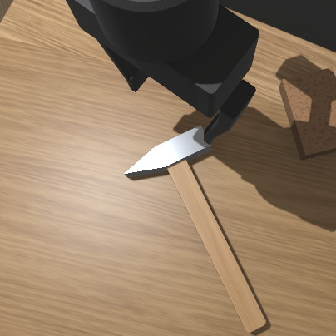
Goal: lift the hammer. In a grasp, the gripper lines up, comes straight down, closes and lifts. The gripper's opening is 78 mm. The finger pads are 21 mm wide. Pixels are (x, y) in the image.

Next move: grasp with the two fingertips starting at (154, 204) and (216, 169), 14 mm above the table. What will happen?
It's held firmly, and lifts cleanly.
